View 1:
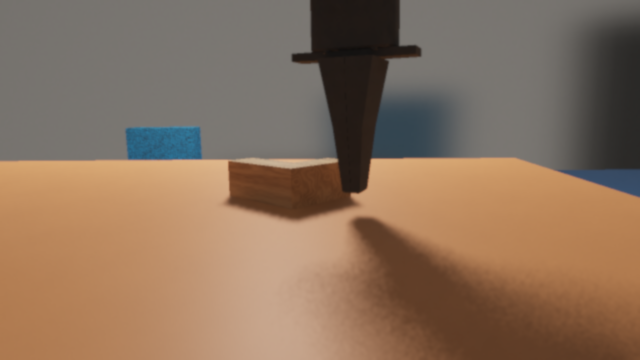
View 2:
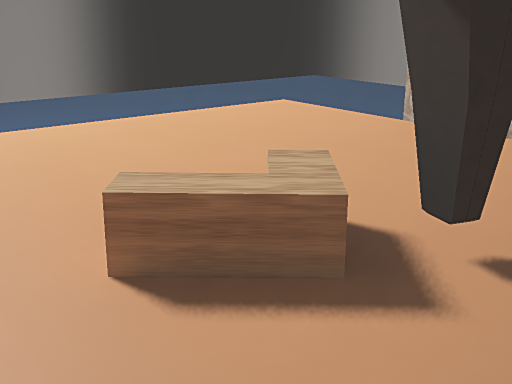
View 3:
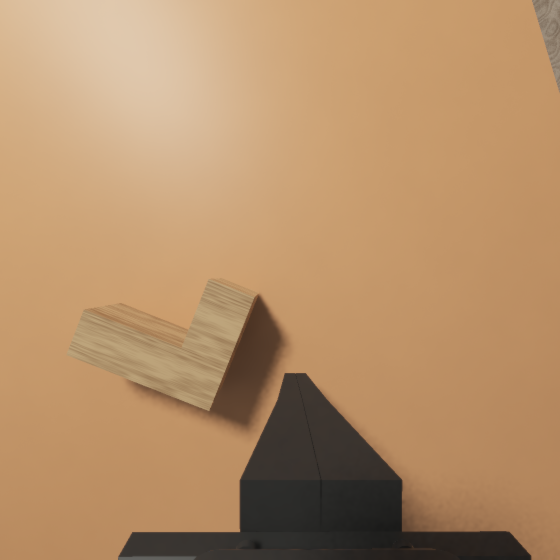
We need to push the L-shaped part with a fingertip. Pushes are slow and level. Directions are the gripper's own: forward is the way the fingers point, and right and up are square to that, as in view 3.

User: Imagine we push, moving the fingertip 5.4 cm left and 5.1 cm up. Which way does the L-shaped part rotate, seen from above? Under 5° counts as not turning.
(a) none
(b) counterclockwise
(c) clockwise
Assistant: b
